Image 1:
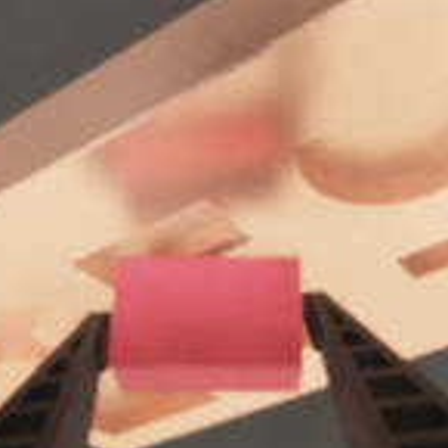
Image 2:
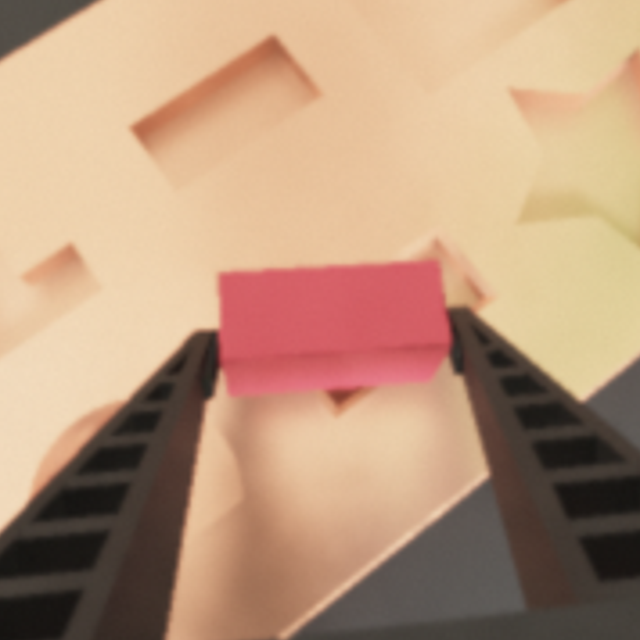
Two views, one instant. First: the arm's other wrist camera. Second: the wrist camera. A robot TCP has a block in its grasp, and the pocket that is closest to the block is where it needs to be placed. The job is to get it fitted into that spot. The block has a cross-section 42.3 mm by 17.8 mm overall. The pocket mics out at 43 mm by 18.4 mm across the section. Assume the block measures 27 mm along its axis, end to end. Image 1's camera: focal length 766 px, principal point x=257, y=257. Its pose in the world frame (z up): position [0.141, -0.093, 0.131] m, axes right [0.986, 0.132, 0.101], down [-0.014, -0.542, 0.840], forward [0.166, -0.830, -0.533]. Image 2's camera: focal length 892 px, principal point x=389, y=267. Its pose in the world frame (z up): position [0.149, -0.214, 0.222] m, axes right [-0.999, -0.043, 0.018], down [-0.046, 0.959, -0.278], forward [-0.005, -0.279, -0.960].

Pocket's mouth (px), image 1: x=155, y=254
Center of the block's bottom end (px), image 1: x=211, y=272
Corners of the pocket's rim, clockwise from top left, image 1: x=68, y=270, x=202, y=206, x=244, y=239, x=115, y=296
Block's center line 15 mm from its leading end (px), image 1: x=209, y=330
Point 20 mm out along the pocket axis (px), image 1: x=158, y=324
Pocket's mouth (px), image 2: x=388, y=318
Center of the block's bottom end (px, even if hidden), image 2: x=327, y=349
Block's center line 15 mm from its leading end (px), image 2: x=331, y=327
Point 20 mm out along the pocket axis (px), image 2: x=390, y=296
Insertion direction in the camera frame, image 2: [-0.02, 0.28, 0.96]
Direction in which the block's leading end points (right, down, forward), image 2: [-0.12, 0.37, 0.92]
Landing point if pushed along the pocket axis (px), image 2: x=329, y=359
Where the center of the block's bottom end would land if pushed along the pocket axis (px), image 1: x=208, y=231
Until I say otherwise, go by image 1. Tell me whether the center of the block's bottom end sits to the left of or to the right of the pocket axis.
Right
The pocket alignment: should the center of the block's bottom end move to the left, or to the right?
Left
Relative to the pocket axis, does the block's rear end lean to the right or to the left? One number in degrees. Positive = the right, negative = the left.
-6
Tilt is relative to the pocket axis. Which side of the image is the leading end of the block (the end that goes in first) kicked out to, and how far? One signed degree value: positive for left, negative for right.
-6°
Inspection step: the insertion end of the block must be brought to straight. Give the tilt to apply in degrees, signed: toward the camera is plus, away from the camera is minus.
-5°
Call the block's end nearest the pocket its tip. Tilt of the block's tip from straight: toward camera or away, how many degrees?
Toward, 5°
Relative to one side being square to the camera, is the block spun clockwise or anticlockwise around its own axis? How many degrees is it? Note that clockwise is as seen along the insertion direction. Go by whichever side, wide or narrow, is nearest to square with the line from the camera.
Anticlockwise, 4°
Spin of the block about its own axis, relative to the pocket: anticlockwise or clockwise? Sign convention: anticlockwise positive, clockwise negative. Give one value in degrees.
-32
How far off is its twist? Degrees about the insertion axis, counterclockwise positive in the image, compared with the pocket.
-32
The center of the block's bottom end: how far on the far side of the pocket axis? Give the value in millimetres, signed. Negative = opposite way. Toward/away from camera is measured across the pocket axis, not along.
-9.1
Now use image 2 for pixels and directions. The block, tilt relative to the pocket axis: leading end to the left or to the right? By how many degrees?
Left, 6°
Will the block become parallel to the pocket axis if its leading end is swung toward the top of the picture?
Yes
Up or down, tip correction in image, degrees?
Up 6°
